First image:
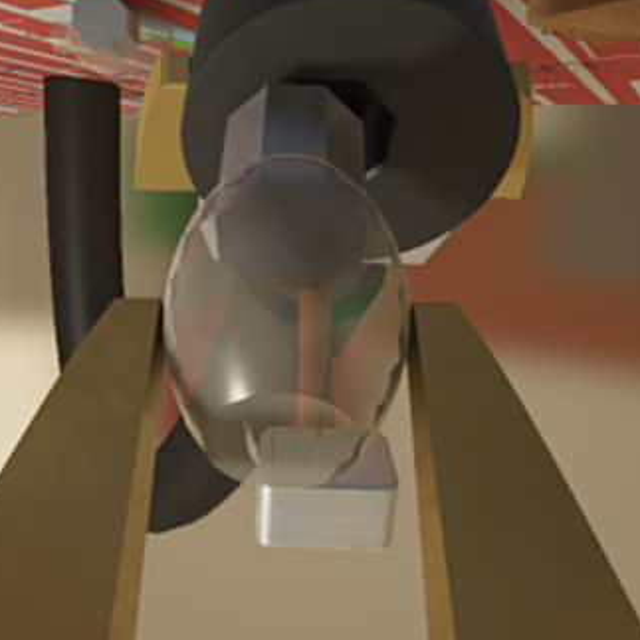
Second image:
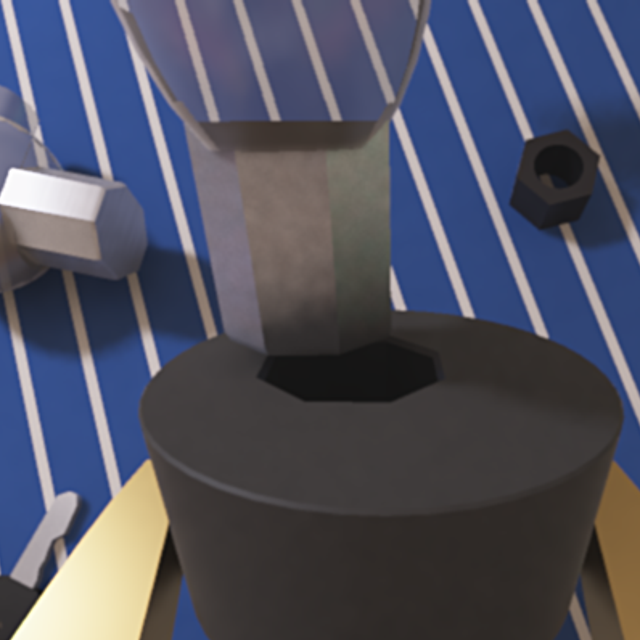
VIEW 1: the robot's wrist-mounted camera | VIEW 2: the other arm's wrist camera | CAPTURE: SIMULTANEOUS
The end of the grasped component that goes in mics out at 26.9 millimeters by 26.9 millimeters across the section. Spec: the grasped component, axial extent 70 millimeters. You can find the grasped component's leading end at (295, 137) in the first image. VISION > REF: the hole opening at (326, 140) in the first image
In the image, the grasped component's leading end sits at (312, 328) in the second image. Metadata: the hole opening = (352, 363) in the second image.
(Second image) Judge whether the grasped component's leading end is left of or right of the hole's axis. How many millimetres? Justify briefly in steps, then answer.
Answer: Tip at (312, 328), hole at (352, 363)
Gap along the axis ≈ 4.7 mm
Pushed straight in, it lands at (314, 354)
Its miss has a component of 37.5 px left
Scale that way ≈ 5.78 px/mm
Offset = 37.5 / 5.78 = 6.5 mm
Final answer: Left, 6.5 mm

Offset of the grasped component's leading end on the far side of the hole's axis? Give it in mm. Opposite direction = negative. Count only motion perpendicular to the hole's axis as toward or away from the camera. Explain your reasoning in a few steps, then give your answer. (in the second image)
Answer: The second image: tip at (312, 328), hole at (352, 363)
The first image: tip at (295, 137), hole at (326, 140)
Let g be the gap along the axis, d the offset away from the second image's camera, and s the offset to the right in the second image
s ≈ -6.5 mm
In the second image it looks 6.0 mm out along the axis: 0.93 g + 0.36 d + 0.01 s = 6.0
In the first image it looks -0.7 mm out along the axis: 0.63 g - 0.77 d = -0.7
Solving: g = 4.7 mm, d = 4.7 mm
Final answer: +4.7
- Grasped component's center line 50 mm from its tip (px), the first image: (286, 337)
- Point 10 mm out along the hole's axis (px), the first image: (327, 171)
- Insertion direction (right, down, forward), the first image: [0.00, -0.82, 0.58]
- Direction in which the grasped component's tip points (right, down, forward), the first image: [0.02, -0.82, 0.58]
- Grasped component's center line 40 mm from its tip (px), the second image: (282, 20)
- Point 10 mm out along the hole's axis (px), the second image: (351, 304)
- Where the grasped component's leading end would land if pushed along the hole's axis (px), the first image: (295, 123)
